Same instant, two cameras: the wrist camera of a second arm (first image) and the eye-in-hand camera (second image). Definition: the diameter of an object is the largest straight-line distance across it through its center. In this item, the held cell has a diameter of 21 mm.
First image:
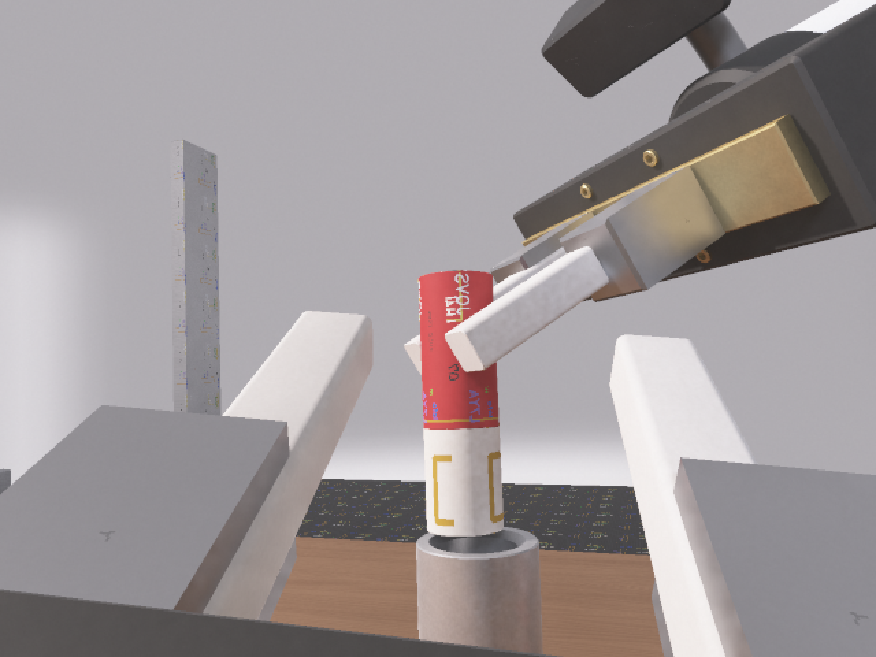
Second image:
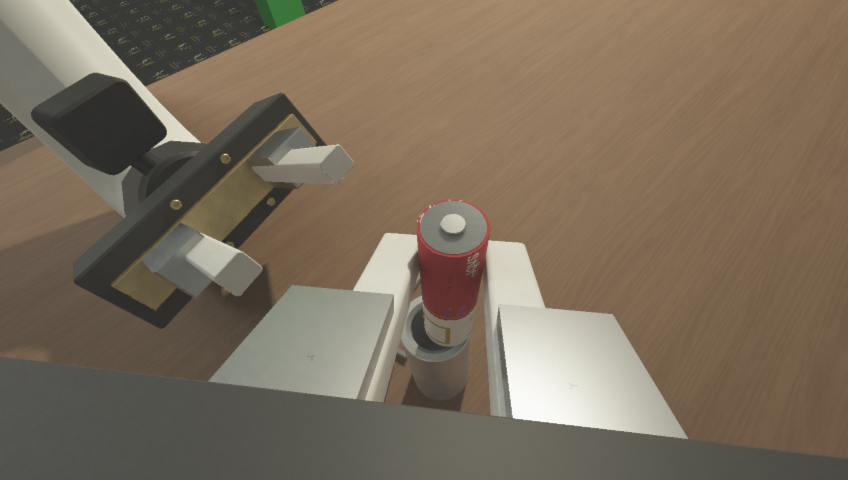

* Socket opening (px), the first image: [477, 539]
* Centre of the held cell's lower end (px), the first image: [465, 529]
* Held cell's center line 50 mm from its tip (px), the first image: [458, 346]
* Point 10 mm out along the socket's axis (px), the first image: [475, 501]
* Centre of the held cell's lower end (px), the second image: [448, 323]
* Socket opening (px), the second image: [434, 325]
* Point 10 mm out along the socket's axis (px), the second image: [433, 315]
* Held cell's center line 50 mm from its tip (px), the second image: [451, 263]
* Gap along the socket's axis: 1.5 mm
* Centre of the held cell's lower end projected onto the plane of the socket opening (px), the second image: [448, 324]
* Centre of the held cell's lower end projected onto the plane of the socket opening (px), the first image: [465, 535]

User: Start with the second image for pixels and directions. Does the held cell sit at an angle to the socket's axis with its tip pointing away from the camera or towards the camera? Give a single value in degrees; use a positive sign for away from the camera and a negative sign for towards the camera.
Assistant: 1

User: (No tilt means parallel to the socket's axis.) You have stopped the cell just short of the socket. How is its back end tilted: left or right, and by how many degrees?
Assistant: Right, 2°

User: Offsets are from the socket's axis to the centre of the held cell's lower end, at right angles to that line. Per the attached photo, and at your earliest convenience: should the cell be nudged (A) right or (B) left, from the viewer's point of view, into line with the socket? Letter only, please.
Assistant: B

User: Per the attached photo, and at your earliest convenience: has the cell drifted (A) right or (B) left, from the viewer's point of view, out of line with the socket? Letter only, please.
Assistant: A

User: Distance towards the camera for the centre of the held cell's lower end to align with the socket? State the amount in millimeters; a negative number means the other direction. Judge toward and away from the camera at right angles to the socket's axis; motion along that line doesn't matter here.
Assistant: -0.4
